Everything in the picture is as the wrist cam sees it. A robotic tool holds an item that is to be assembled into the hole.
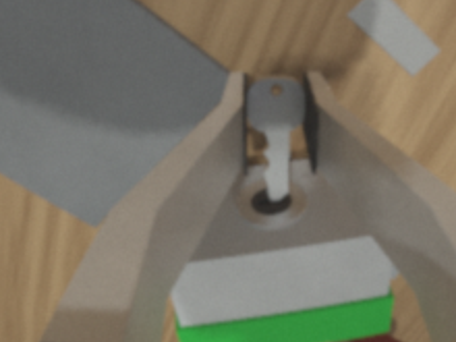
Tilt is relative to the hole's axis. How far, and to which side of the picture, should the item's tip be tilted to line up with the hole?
5° to the right
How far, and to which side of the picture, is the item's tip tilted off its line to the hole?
5° to the left
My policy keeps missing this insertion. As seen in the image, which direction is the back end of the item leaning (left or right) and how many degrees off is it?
Right, 5 degrees
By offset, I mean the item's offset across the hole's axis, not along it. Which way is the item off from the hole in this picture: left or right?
right
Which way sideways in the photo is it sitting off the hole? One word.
right
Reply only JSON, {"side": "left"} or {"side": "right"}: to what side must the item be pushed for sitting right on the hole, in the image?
{"side": "left"}
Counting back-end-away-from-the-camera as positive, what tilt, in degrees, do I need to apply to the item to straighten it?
-11 degrees
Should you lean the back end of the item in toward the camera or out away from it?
toward
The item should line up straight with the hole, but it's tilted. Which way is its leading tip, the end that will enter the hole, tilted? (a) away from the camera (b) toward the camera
b
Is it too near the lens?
Yes
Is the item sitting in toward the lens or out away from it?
in
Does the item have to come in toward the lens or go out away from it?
out
